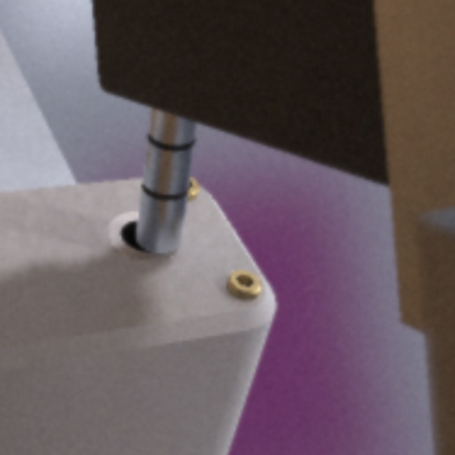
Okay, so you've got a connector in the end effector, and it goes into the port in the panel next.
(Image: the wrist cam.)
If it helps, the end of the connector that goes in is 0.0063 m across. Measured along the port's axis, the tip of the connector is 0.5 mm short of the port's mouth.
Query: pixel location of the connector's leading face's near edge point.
(155, 254)
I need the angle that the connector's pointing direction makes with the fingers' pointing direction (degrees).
68.7°
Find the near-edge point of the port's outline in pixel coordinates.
(139, 251)
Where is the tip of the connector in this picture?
(158, 244)
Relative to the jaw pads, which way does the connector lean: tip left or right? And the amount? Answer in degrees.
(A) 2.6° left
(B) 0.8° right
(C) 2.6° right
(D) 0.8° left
A
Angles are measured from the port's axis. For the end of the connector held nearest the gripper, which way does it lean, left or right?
left
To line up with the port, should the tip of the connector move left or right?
Left
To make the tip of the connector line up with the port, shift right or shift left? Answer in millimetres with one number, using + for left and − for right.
+2.2
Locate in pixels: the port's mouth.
(143, 236)
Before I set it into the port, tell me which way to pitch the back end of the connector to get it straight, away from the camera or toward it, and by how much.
Toward the camera by 4.2°
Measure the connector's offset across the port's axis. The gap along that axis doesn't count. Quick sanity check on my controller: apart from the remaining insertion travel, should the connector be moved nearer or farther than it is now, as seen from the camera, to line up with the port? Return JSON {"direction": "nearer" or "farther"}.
{"direction": "farther"}
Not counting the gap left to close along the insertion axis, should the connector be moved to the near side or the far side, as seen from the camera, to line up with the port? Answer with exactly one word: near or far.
far
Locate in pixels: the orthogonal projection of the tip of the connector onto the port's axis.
(144, 233)
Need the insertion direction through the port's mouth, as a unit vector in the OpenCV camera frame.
[-0.24, 0.89, 0.40]
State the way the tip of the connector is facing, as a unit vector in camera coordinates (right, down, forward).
[-0.12, 0.94, 0.33]
